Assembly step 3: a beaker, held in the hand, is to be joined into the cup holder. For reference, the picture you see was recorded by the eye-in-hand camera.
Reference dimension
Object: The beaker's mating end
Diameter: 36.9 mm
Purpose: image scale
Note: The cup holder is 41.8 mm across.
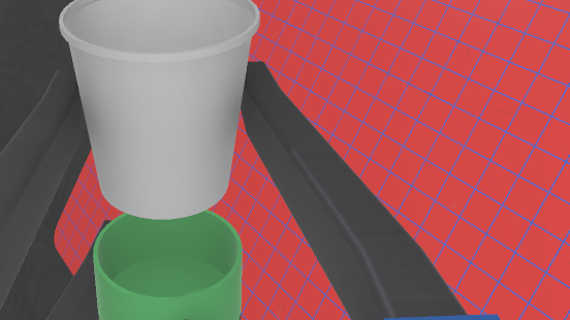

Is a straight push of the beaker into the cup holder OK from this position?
Yes. It's lined up and straight, so slide it straight in.
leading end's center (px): [164, 179]
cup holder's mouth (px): [167, 247]
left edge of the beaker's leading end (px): [100, 181]
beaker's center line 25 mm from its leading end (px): [161, 103]
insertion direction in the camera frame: [0.03, 0.91, 0.42]
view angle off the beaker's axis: 56 degrees
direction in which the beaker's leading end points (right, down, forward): [0.03, 0.91, 0.42]
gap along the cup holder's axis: 22.9 mm
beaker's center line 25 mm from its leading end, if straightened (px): [161, 103]
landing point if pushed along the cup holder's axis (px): [166, 243]
